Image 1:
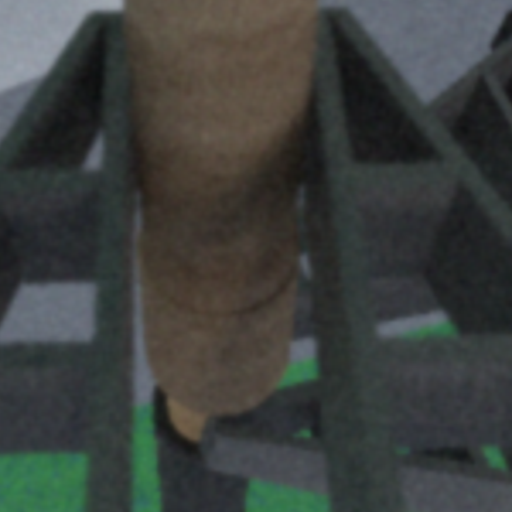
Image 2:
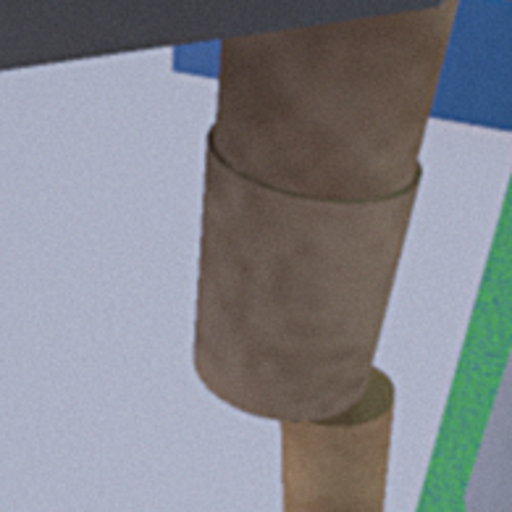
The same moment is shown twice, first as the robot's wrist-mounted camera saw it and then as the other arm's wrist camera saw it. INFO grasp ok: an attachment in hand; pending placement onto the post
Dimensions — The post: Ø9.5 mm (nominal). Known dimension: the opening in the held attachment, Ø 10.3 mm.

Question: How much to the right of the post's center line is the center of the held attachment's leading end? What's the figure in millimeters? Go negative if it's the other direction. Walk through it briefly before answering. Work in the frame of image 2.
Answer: Leading end at [281, 366], post at [337, 390]
Gap along the axis ≈ 2.0 mm
Pushed straight on, it lands at [281, 386]
Its miss has a component of 55.8 px to the left
Scale that way ≈ 12.16 px/mm
Offset = 55.8 / 12.16 = 4.6 mm
Final answer: -4.6
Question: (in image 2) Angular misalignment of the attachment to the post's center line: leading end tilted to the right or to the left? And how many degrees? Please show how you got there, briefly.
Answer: Leading end at [281, 366]
20 mm back along its center line: [322, 110]
If it were straight, that would be at [275, 103]
The difference has a component of 46.8 px to the right
At about 15.84 px/mm, that's 46.8 / 15.84 = 3.0 mm
Its back end leans asin(3.0 / 20) = 9° that way, so its leading end points to the left
Final answer: Left, 9°
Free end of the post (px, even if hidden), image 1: [208, 307]
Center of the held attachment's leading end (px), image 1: [217, 345]
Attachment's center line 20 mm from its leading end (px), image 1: [218, 225]
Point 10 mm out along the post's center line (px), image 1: [210, 266]
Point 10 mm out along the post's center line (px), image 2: [341, 279]
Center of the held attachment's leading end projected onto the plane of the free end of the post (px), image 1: [217, 352]
